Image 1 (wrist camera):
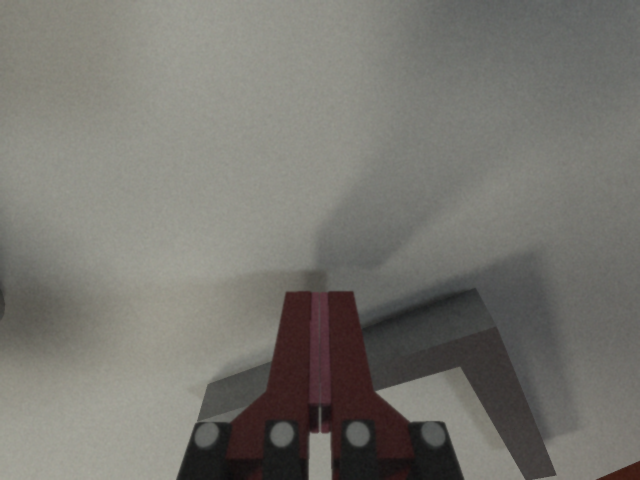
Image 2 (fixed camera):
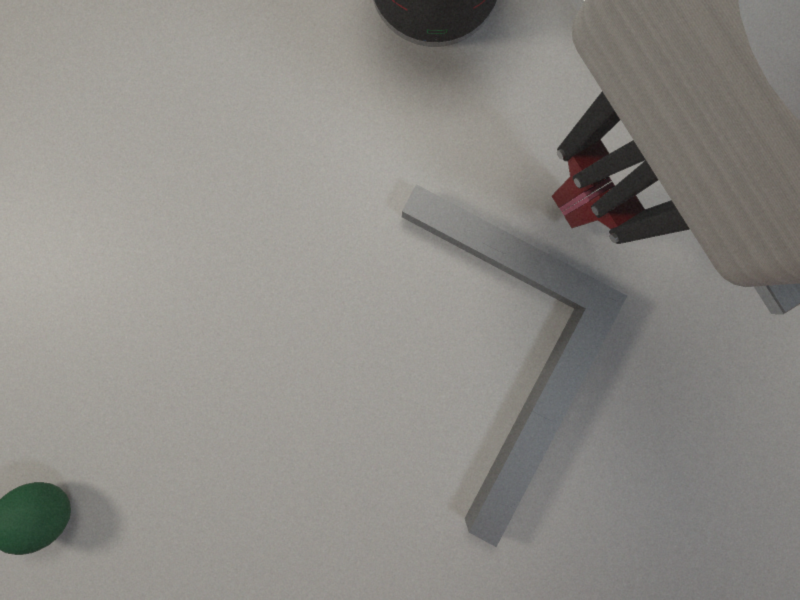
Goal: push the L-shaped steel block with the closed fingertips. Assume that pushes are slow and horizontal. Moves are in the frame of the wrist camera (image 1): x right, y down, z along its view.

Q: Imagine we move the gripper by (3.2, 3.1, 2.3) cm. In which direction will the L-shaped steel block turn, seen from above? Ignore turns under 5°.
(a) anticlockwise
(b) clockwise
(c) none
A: c
